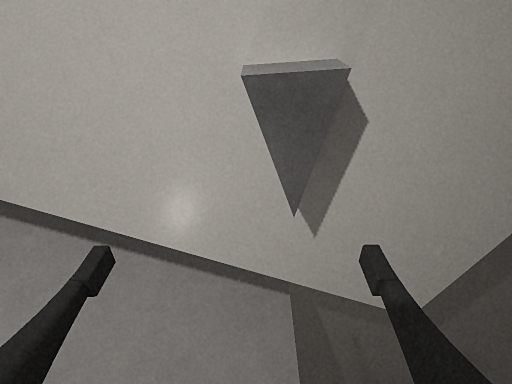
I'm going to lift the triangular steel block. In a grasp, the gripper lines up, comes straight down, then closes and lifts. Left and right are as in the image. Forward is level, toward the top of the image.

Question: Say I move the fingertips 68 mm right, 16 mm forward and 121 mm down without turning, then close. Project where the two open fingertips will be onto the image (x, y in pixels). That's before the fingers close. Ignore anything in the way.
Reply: (262, 124) and (404, 123)

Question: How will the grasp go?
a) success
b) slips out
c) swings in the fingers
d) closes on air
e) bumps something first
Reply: e

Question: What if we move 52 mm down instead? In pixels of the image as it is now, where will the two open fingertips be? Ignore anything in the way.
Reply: (150, 189) and (333, 188)

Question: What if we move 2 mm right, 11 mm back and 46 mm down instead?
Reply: (155, 210) and (336, 209)

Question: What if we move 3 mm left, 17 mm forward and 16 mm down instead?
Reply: (110, 200) and (349, 199)

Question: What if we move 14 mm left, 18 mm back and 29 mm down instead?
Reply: (119, 239) and (313, 238)

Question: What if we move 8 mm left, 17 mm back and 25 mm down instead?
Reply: (127, 241) and (325, 240)

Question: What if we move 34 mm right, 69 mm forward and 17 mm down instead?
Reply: (175, 81) and (483, 78)

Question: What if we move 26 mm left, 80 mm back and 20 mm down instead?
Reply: (121, 319) and (287, 318)

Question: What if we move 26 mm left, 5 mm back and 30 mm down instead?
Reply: (91, 220) and (292, 219)
